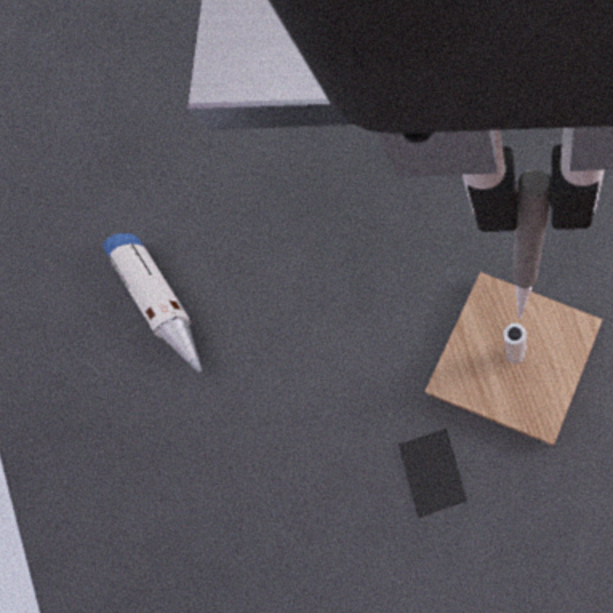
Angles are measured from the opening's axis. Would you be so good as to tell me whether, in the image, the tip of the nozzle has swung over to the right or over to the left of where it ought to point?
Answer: It has swung 3° over to the left.

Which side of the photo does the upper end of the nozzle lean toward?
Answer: The right.

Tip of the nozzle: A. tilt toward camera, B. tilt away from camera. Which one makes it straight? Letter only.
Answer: B

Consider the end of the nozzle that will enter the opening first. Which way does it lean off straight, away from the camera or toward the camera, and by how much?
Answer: Toward the camera, 3°

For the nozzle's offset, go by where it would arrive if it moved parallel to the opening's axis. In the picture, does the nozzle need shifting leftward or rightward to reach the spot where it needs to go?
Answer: It needs shifting leftward.

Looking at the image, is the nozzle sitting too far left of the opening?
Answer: No

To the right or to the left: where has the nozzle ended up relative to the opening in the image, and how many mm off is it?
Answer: To the right, 2.5 mm
